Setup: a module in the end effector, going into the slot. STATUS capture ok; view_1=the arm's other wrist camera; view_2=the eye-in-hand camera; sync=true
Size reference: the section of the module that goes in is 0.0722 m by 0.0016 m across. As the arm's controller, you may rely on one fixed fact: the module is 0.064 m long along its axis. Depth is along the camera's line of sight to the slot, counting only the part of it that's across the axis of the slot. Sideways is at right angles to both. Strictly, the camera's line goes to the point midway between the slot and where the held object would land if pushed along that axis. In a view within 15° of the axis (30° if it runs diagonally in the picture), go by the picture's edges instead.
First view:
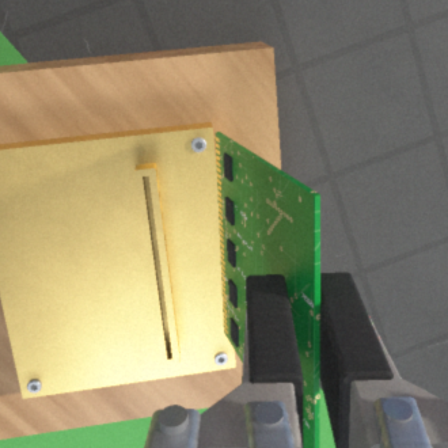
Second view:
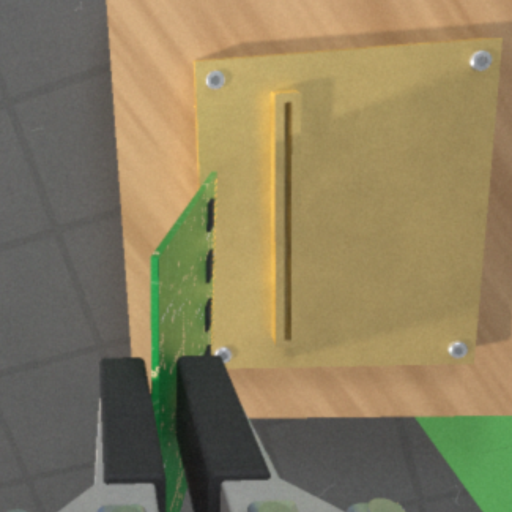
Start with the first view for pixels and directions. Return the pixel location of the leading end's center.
[221, 236]
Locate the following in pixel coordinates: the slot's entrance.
[158, 272]
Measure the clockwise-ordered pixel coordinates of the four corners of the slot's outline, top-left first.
[142, 179], [149, 178], [172, 356], [166, 357]
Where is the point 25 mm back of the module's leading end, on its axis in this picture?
[250, 270]
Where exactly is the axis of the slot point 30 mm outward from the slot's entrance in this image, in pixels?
[154, 322]
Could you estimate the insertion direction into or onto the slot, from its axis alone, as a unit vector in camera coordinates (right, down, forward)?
[-0.11, -0.24, 0.96]
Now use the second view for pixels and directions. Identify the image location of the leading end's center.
[211, 294]
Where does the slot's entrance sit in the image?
[287, 227]
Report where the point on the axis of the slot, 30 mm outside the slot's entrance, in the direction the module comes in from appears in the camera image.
[314, 266]
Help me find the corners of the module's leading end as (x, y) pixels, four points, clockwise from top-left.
[211, 176], [217, 176], [211, 399], [206, 398]
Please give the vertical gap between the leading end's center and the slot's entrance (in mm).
10.0
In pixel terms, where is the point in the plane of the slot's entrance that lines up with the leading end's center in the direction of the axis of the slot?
[208, 280]
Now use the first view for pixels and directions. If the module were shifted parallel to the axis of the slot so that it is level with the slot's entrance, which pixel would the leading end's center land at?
[219, 224]
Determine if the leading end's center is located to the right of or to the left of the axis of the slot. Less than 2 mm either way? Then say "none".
right
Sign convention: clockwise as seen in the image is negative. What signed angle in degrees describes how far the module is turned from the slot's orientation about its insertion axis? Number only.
-3
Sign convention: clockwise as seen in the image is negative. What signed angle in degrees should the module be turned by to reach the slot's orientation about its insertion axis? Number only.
3
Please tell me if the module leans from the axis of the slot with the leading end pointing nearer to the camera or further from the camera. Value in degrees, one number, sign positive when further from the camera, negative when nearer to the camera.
1
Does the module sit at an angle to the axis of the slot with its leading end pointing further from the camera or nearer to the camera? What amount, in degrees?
1° further
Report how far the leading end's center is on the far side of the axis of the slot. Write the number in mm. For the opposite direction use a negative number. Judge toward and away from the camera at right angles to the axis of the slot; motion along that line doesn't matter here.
-17.1
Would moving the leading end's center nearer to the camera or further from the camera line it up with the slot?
further
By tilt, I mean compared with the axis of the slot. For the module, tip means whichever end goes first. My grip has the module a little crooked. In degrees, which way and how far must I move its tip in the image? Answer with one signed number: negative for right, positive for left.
-15°
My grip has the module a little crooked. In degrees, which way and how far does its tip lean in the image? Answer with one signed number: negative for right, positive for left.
15°
